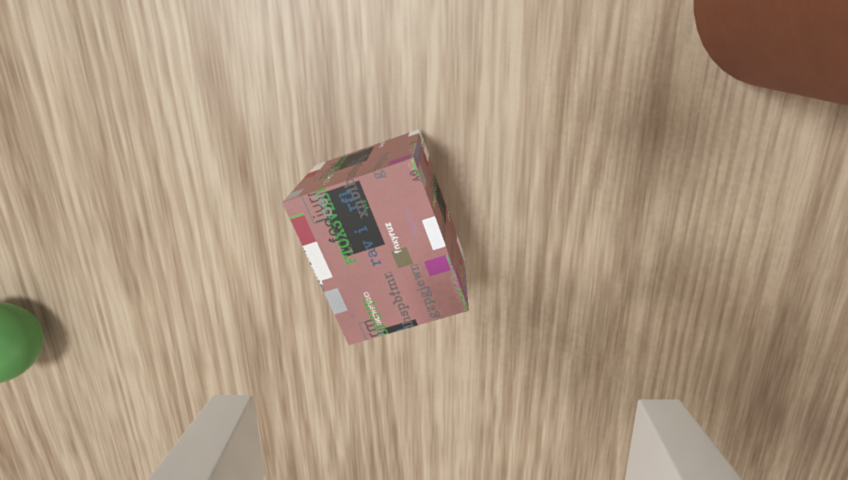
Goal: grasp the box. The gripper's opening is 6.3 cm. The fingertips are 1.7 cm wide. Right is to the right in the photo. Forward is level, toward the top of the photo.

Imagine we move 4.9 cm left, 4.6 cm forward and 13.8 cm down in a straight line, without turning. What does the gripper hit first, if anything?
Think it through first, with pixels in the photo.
Path of the gripper's tip: [443, 439] to [313, 76]
Height above the table: 16.8 cm to 3.1 cm
Nothing is in the way.
Answer: Nothing
